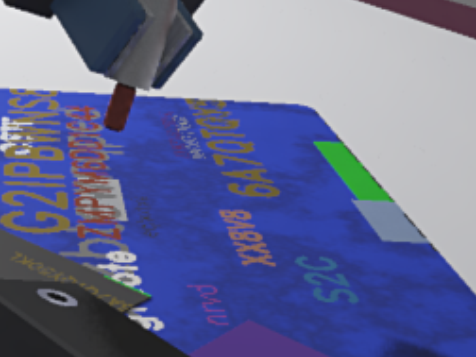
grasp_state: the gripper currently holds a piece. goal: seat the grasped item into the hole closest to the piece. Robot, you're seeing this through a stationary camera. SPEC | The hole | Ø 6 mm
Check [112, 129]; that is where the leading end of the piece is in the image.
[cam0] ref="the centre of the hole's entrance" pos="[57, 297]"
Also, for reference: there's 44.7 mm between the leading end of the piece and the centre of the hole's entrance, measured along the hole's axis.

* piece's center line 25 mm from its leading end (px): [147, 22]
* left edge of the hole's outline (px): [46, 294]
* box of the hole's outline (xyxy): [46, 292, 68, 302]
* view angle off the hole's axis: 73.5°
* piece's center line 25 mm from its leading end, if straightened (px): [147, 22]
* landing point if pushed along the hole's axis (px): [57, 297]
